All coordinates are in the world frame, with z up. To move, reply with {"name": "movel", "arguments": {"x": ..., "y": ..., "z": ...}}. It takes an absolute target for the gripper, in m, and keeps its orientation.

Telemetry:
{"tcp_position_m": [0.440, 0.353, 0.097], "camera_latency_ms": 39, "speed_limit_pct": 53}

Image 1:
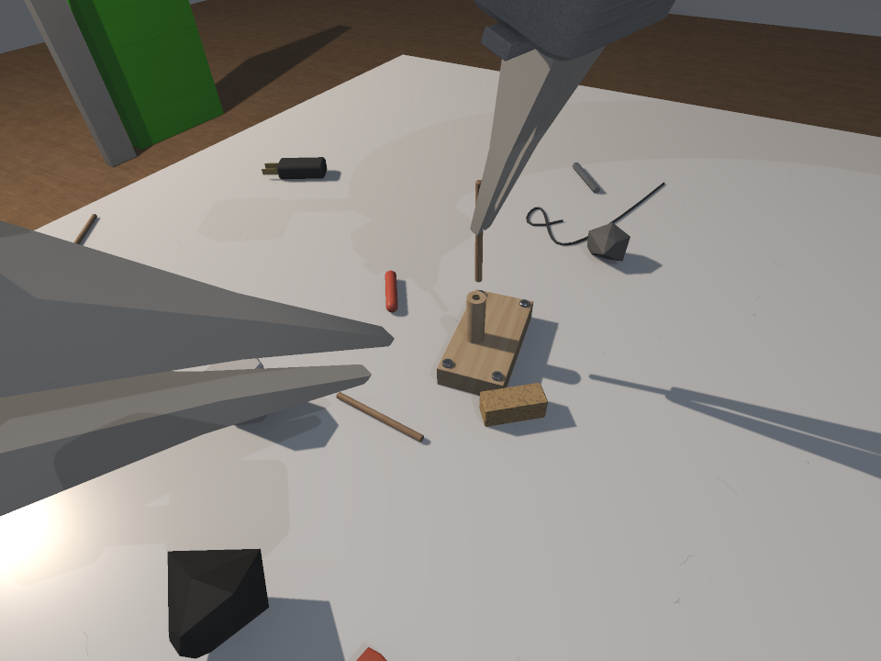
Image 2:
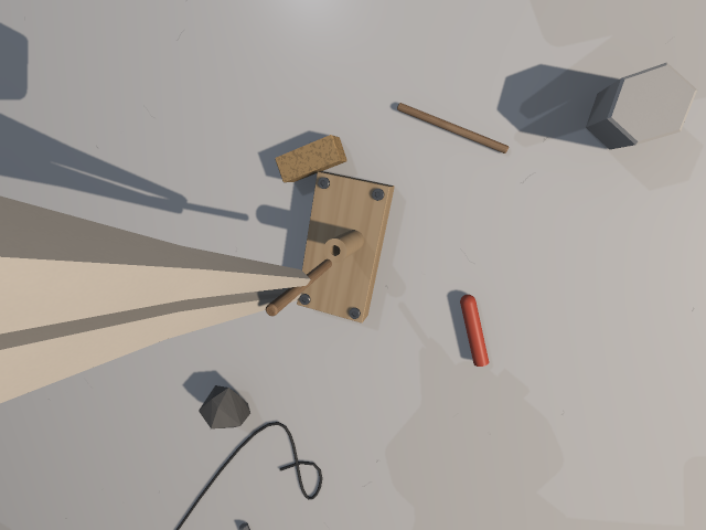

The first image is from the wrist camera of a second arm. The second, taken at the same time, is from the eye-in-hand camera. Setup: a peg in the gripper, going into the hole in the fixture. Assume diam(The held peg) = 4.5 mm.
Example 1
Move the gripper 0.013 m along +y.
{"name": "movel", "arguments": {"x": 0.440, "y": 0.366, "z": 0.097}}
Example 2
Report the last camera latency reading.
39 ms
